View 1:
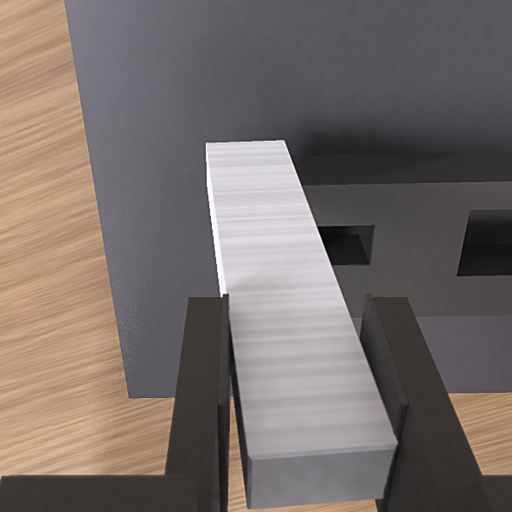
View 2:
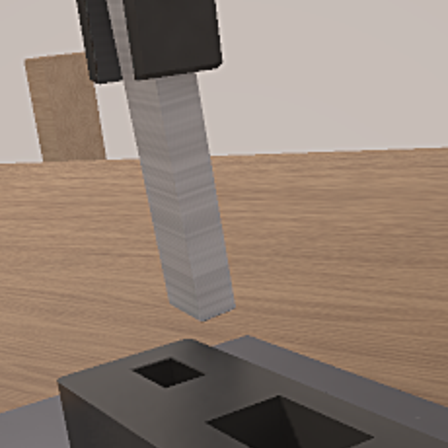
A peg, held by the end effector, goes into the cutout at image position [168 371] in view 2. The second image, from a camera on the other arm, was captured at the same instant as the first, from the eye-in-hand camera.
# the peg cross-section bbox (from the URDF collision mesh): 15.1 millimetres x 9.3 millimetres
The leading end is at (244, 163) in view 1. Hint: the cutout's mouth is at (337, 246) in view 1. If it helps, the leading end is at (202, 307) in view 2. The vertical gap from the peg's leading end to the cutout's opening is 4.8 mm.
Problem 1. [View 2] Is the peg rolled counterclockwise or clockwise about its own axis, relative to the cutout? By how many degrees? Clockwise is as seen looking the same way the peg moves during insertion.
clockwise, 1°
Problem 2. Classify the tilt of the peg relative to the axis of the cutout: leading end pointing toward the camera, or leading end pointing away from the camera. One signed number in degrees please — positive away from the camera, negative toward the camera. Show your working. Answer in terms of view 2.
If it were straight, the peg would be seen about 74° from end-on
It's seen about 66° from end-on
Its rear end leans 74 - 66 = 8° toward the camera, so its leading end points away from the camera
Answer: 8
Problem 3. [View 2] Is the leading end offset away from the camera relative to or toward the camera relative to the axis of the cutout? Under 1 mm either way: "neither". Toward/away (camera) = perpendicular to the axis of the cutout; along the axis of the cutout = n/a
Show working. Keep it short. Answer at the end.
View 2: leading end at (202, 307), cutout at (168, 371)
View 1: leading end at (244, 163), cutout at (337, 246)
Let g be the gap along the axis, d the offset away from view 2's camera, and s the offset to the right in view 2
s ≈ 9.3 mm
In view 2 it looks 13.8 mm out along the axis: 0.94 g + 0.34 d - 0.01 s = 13.8
In view 1 it looks -21.0 mm out along the axis: 0.46 g - 0.63 d - 0.62 s = -21.0
Solving: g = 4.8 mm, d = 27.7 mm
Answer: away
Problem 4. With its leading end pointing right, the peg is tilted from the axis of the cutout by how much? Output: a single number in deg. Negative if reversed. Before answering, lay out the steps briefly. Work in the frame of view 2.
Leading end at (202, 307)
50 mm back along its center line: (161, 90)
If it were straight, that would be at (172, 85)
The difference has a component of 11.9 px left
At about 4.72 px/mm, that's 11.9 / 4.72 = 2.5 mm
Its rear end leans asin(2.5 / 50) = 3° that way, so its leading end points right
Answer: 3
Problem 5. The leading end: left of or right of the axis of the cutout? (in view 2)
right
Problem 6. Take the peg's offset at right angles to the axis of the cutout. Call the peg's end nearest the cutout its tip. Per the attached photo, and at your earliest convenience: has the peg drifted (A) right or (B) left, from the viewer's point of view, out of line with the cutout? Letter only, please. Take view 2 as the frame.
A
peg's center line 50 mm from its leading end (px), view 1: (283, 323)
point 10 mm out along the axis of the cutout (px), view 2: (161, 325)
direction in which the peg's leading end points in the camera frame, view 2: [0.16, 0.87, 0.46]
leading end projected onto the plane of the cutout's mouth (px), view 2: (204, 326)
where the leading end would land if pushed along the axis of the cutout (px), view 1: (244, 155)
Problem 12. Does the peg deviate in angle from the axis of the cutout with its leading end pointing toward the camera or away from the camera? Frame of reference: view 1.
toward
